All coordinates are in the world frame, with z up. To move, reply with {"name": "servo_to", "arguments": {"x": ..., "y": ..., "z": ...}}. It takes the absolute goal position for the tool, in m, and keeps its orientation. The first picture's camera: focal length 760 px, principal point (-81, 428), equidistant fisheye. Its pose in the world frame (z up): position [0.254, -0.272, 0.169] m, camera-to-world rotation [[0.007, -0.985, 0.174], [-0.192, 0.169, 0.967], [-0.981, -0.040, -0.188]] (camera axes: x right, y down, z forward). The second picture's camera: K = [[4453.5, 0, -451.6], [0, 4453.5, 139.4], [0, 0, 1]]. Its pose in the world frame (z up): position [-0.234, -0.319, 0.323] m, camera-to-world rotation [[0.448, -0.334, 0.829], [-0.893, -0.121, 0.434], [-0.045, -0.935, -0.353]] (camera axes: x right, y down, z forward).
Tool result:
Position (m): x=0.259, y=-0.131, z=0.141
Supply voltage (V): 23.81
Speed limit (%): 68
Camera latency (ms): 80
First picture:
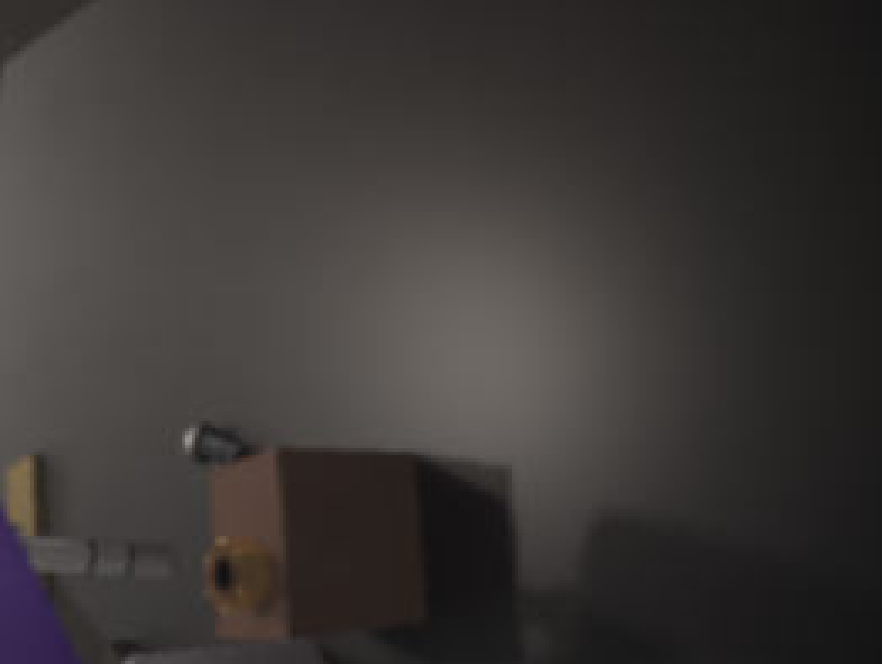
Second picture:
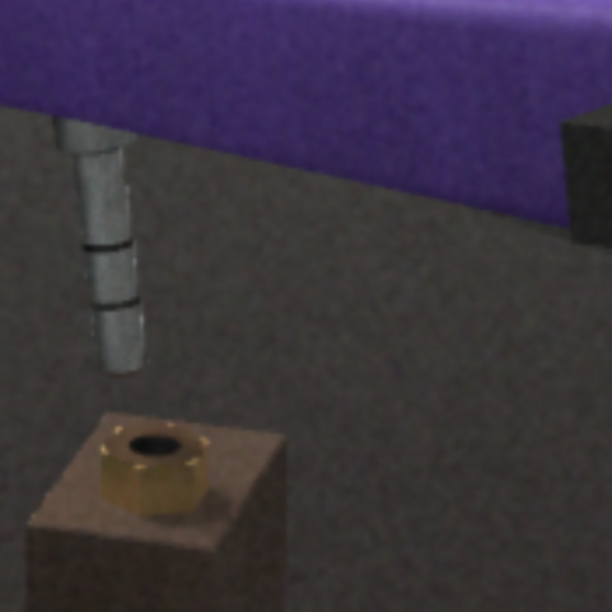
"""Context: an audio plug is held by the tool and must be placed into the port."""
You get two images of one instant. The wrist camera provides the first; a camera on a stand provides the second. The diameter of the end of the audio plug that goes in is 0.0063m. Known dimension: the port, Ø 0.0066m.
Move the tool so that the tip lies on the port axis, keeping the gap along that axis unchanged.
{"name": "servo_to", "arguments": {"x": 0.256, "y": -0.136, "z": 0.141}}
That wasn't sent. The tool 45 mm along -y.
{"name": "servo_to", "arguments": {"x": 0.259, "y": -0.176, "z": 0.141}}
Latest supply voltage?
23.81 V
